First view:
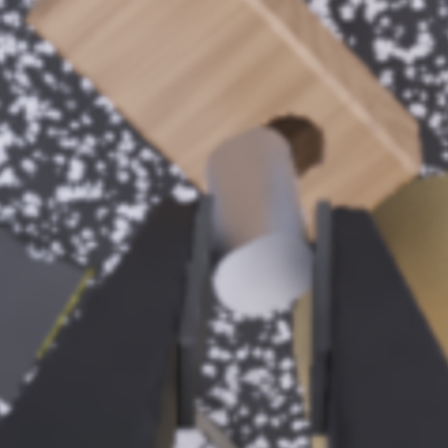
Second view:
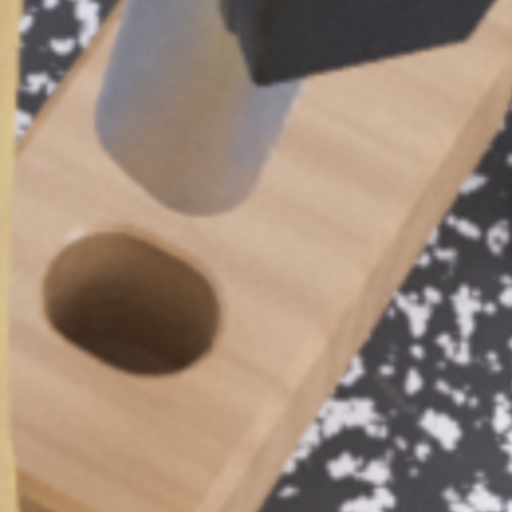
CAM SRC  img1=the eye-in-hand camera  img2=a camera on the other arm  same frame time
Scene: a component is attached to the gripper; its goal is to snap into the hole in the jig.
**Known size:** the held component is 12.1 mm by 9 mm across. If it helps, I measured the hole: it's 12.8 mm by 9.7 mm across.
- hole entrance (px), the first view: [282, 152]
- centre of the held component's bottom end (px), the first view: [248, 163]
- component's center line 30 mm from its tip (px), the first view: [262, 256]
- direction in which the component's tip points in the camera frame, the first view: [-0.11, -0.39, 0.92]
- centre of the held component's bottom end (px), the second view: [179, 137]
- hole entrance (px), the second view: [130, 299]
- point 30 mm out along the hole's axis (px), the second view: [154, 38]
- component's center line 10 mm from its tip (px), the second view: [210, 56]
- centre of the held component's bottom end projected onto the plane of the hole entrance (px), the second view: [168, 231]
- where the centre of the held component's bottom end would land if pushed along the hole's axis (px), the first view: [251, 126]
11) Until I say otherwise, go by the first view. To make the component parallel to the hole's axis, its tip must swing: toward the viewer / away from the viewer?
toward
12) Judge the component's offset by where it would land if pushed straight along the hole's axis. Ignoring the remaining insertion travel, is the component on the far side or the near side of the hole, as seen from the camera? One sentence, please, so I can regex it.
It is on the near side.
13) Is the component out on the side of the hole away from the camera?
No
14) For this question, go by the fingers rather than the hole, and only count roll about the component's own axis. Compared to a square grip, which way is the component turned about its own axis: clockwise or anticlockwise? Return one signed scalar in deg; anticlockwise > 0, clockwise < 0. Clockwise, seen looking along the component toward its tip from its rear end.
31
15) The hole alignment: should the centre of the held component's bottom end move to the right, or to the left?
right
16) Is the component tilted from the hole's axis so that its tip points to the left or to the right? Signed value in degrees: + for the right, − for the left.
-6
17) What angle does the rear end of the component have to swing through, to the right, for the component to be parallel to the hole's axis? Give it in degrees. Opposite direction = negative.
-6
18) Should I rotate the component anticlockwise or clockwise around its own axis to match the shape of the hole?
anticlockwise
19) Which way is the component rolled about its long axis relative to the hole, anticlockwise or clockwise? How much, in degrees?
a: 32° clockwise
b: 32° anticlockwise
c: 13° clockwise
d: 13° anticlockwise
c
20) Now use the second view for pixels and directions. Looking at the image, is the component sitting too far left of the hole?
No
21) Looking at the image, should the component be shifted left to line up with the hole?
Yes
